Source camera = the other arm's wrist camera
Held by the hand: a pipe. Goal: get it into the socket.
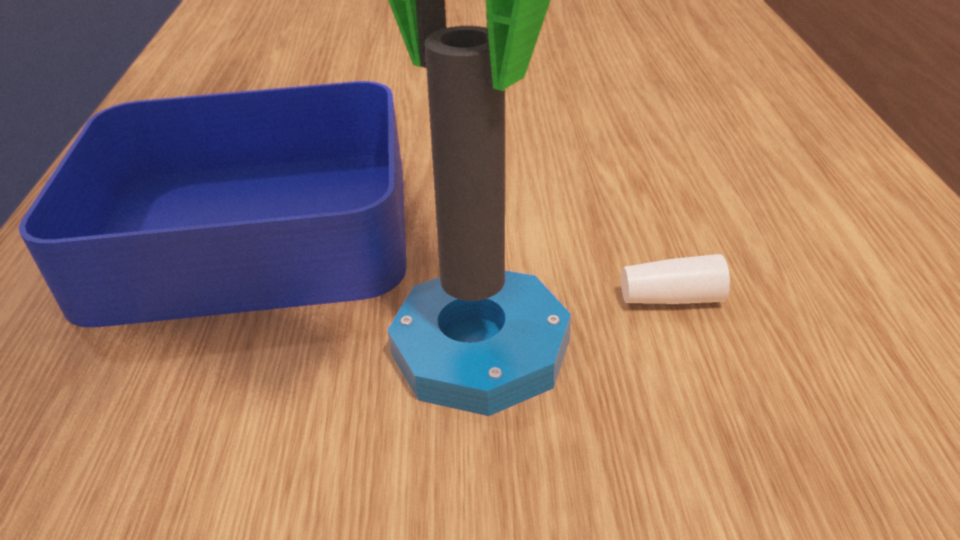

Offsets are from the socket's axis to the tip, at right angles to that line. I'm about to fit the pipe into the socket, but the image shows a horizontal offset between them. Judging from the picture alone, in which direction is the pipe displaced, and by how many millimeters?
Right, 1.7 mm.

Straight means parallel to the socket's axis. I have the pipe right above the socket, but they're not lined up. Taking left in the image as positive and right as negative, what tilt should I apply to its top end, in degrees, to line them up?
2°

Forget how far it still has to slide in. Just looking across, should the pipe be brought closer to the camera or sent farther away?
farther away

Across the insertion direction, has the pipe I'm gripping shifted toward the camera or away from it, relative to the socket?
It has shifted toward the camera.
